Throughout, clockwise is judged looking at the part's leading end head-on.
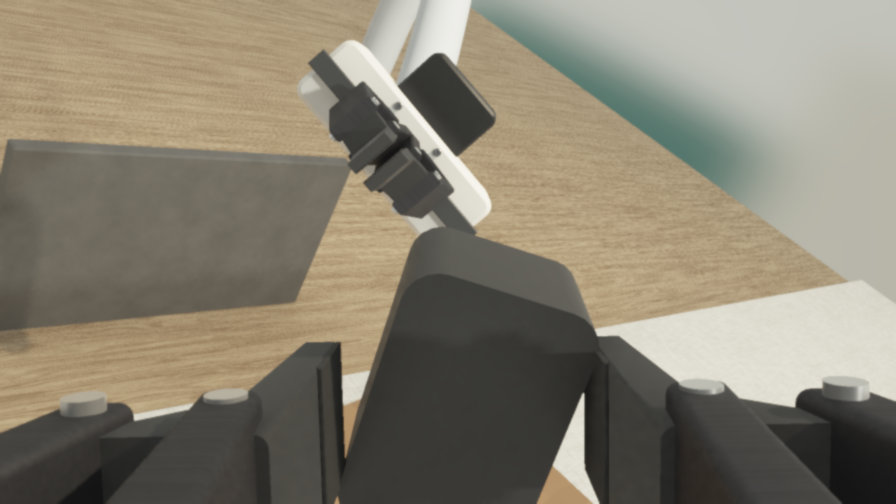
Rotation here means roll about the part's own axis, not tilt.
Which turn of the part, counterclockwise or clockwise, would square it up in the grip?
clockwise
